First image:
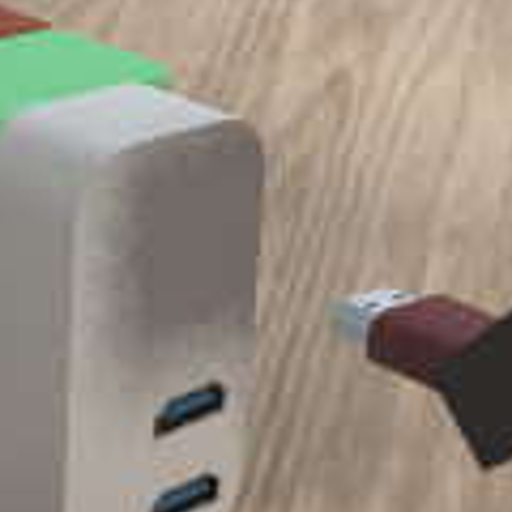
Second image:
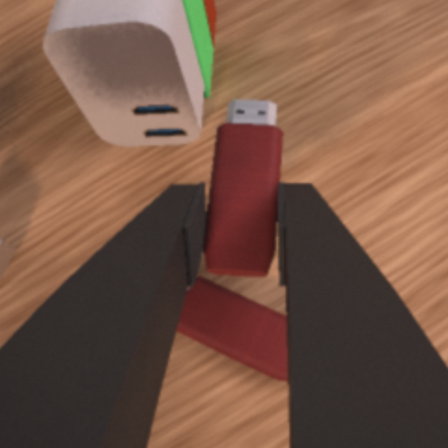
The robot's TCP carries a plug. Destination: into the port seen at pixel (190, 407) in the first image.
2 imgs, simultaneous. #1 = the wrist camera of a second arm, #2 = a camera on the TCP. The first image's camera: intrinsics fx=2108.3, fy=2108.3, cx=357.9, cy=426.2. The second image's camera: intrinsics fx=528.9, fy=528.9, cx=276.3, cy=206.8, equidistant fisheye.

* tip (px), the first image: x=361, y=306
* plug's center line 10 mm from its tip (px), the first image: x=411, y=328
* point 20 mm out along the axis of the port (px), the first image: x=298, y=456
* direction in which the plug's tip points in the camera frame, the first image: [-0.73, -0.36, 0.58]
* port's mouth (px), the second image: x=154, y=109
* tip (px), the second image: x=252, y=103
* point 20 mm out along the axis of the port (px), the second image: x=148, y=166
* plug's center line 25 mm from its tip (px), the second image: x=245, y=181
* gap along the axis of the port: 4.6 mm
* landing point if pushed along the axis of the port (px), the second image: x=253, y=90
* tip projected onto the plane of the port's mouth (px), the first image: x=337, y=297
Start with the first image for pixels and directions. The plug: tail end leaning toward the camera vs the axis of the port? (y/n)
yes
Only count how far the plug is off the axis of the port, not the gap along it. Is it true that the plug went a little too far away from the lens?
Yes
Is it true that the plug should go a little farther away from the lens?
No
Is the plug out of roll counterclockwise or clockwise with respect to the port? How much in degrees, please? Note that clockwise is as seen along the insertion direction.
2° clockwise
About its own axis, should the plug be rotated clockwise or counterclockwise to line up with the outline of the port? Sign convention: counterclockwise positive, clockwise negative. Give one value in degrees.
+2
